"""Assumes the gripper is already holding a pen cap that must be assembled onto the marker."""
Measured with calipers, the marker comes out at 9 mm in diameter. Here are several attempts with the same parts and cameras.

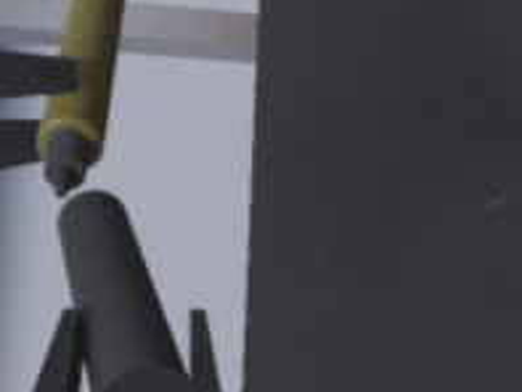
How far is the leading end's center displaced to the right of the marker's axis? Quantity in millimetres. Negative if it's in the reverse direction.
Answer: +6.6

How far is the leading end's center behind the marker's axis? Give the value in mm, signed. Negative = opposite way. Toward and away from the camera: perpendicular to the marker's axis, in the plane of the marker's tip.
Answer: +2.5
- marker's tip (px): [61, 193]
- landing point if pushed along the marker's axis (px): [94, 208]

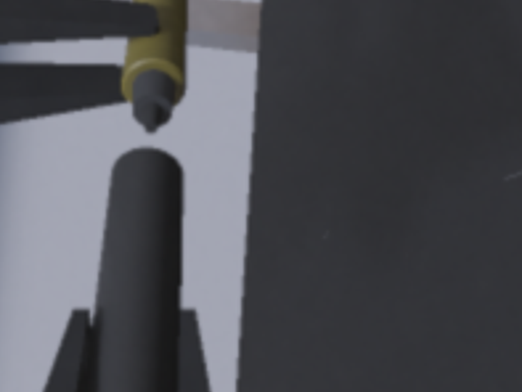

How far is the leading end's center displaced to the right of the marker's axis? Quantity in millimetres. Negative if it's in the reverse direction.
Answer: 0.0

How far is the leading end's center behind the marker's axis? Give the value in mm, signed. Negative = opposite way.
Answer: 0.0
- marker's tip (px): [151, 128]
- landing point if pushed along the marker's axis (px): [151, 128]
